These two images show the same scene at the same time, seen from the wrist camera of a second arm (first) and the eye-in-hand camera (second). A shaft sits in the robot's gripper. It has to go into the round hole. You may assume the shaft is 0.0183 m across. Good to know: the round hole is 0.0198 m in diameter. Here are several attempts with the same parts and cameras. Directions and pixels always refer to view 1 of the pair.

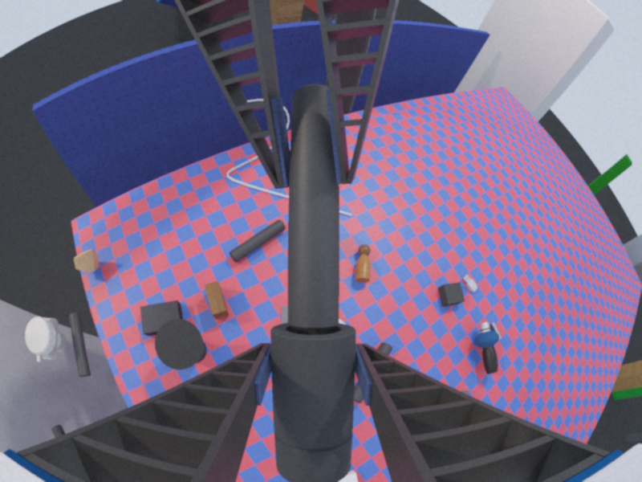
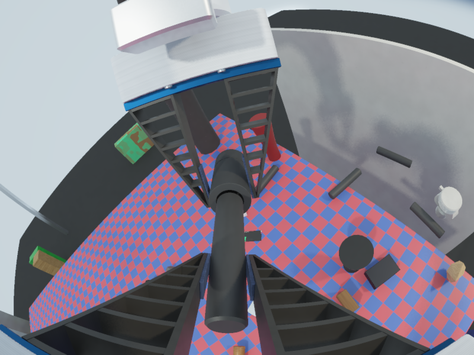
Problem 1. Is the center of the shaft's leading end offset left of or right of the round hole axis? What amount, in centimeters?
0.00 cm
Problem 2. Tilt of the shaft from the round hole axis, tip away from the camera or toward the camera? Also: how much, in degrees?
0°
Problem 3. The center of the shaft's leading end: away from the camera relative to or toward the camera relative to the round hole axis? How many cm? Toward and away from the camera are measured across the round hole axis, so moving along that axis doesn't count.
0.00 cm

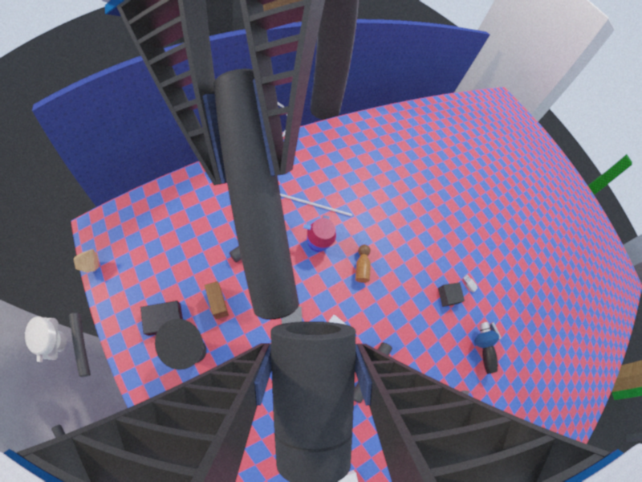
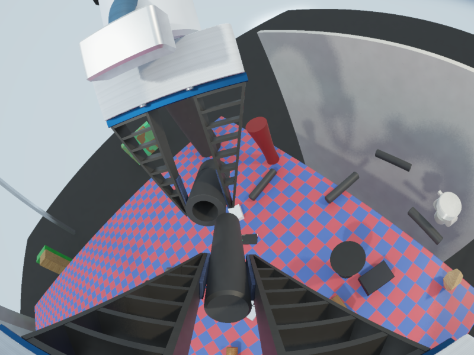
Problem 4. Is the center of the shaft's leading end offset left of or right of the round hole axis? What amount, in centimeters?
Left, 1.35 cm
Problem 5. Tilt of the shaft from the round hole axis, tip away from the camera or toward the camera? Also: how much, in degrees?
Away, 18°
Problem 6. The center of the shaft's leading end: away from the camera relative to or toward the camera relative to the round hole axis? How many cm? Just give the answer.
Away, 1.19 cm

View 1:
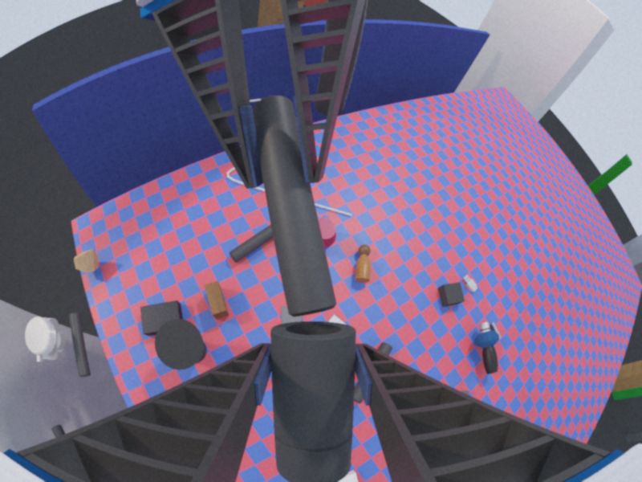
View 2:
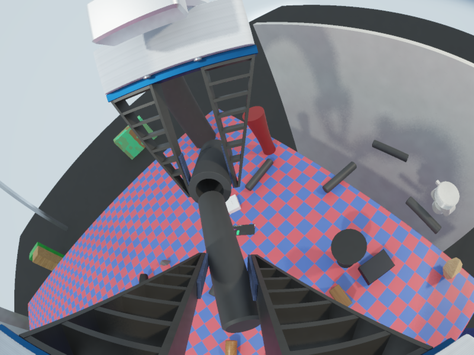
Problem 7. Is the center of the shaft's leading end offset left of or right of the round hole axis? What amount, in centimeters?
0.00 cm
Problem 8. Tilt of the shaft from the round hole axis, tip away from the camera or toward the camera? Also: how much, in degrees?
Toward, 5°
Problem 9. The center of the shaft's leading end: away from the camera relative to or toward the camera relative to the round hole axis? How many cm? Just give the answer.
Away, 0.49 cm

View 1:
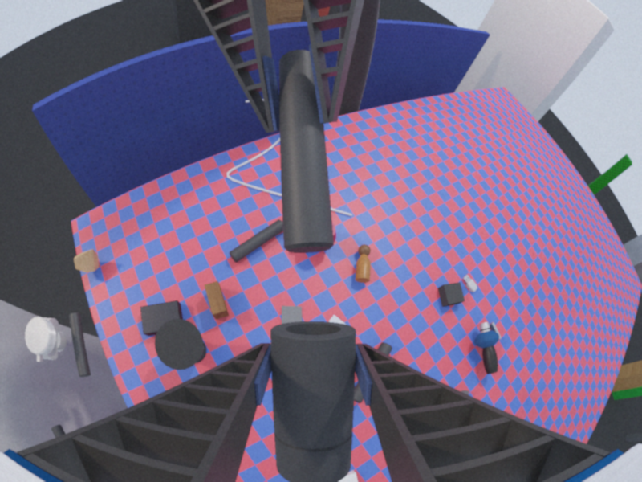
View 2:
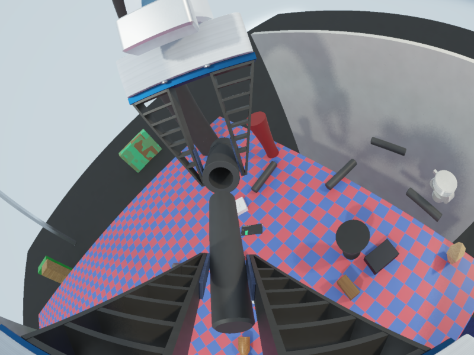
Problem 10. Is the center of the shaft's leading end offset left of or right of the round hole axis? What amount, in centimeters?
Left, 0.16 cm
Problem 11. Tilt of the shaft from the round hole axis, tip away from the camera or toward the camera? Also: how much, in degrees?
Toward, 5°
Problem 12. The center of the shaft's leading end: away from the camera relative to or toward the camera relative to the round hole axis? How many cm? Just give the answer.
Away, 0.31 cm

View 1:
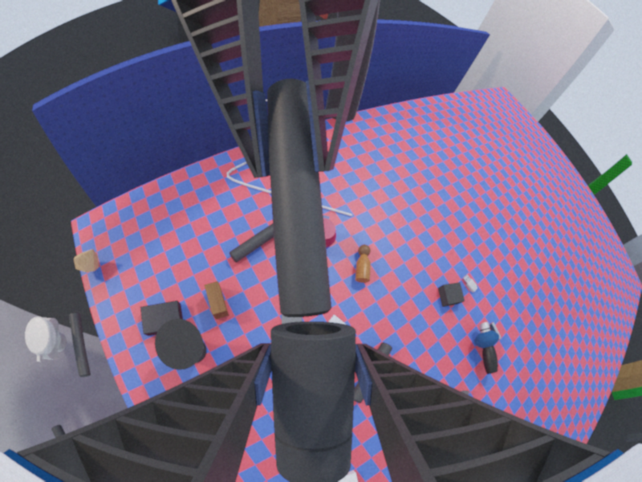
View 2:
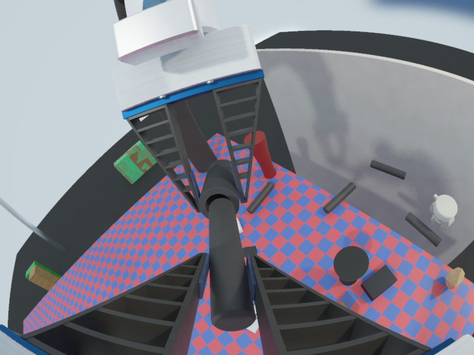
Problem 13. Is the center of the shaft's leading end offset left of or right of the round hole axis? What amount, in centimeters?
Left, 0.25 cm
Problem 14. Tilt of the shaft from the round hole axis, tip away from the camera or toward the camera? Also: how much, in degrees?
Toward, 2°
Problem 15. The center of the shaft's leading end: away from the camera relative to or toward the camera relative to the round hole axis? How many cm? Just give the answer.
Toward, 0.05 cm
